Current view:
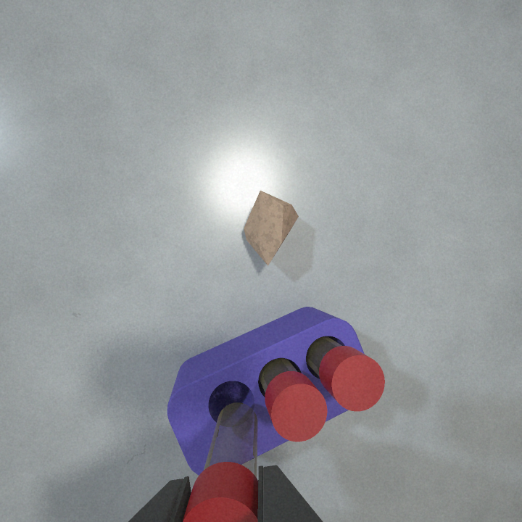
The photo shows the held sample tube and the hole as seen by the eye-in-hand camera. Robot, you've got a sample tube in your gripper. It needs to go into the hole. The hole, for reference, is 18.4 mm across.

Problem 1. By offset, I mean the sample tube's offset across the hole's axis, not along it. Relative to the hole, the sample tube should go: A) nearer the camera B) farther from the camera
A
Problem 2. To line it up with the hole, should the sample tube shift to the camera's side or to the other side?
the camera's side
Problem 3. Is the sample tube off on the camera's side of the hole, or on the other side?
the other side
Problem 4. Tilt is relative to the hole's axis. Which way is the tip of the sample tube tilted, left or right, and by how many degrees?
Right, 8 degrees
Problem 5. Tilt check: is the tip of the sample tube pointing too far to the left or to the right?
right
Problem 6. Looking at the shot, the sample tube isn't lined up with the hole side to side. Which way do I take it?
Left
